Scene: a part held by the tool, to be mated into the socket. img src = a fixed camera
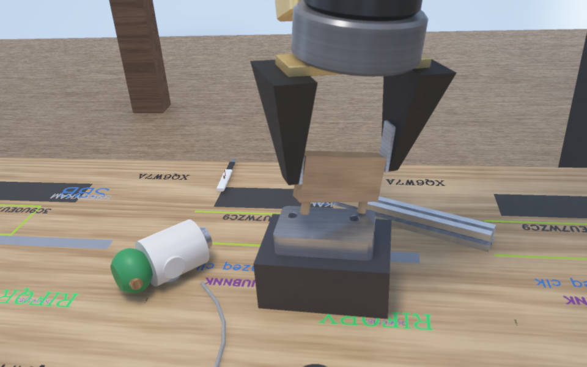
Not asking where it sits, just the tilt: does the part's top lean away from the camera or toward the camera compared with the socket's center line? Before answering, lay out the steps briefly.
Leading end at (333, 213)
30 mm back along its center line: (341, 169)
If it were straight, that would be at (332, 172)
The difference has a component of 4.2 px away from the camera
At about 0.76 px/mm, that's 4.2 / 0.76 = 5.5 mm
Its top leans asin(5.5 / 30) = 11° that way, so its leading end points toward the camera
=> away

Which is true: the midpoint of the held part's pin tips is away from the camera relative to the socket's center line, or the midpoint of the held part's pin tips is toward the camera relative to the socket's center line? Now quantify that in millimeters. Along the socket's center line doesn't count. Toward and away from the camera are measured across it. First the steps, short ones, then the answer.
Leading end at (333, 213), socket at (323, 216)
Gap along the axis ≈ 5.6 mm
Pushed straight in, it lands at (333, 220)
Its miss has a component of 3.8 px toward the camera
Scale that way ≈ 0.84 px/mm
Offset = 3.8 / 0.84 = 4.5 mm
=> toward, 4.5 mm

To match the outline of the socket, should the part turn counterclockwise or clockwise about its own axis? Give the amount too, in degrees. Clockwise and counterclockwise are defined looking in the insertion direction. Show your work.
Across its leading end, its midline runs from (300, 213) to (364, 212)
Matched to the socket, that would run from (298, 206) to (369, 219)
So it's rolled about 30° counterclockwise
=> clockwise, 30 degrees

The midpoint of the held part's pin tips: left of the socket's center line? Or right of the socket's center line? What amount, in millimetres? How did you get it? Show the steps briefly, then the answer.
Leading end at (333, 213), socket at (323, 216)
Gap along the axis ≈ 5.6 mm
Pushed straight in, it lands at (333, 220)
Its miss has a component of 10.5 px right
Scale that way ≈ 1.53 px/mm
Offset = 10.5 / 1.53 = 6.9 mm
=> right, 6.9 mm

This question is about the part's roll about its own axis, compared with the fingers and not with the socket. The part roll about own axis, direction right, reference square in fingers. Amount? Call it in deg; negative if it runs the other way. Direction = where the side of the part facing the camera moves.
0

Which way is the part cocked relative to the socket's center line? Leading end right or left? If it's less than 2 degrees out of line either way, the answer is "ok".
left

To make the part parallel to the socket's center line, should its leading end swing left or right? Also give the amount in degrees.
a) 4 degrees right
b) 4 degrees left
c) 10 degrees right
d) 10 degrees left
c

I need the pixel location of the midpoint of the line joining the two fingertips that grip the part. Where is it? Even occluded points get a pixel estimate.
(341, 174)

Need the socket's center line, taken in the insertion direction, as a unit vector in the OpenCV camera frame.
[0.05, 0.87, 0.49]

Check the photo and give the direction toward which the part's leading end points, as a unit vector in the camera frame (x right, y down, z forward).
[-0.14, 0.94, 0.32]

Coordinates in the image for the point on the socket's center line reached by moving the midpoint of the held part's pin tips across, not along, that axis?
(322, 209)
